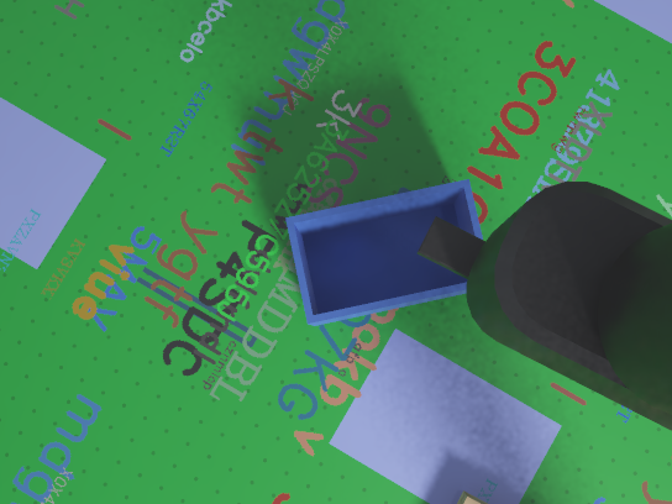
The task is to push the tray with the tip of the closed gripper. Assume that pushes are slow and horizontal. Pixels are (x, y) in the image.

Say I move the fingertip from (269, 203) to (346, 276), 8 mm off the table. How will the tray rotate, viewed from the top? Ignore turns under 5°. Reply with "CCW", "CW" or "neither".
CCW
